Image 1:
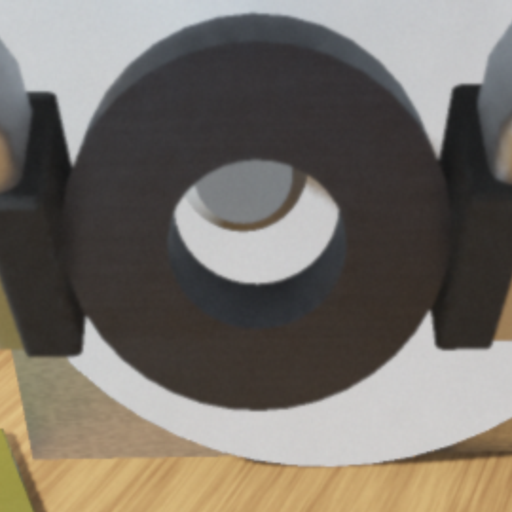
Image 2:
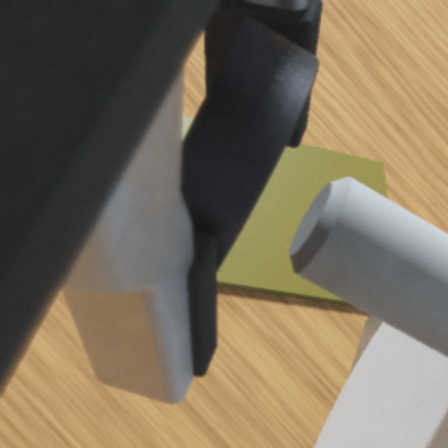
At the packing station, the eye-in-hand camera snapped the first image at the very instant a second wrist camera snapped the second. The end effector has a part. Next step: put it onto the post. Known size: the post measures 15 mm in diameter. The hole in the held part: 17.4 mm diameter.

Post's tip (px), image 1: (242, 175)
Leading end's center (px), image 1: (256, 207)
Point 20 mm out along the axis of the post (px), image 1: (241, 249)
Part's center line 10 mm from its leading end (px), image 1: (257, 247)
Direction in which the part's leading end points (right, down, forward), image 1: [-0.01, -0.63, 0.77]
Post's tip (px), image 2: (309, 219)
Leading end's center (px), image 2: (246, 192)
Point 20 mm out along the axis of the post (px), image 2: (182, 147)
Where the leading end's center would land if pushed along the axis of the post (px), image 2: (307, 226)
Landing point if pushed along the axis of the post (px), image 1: (255, 174)
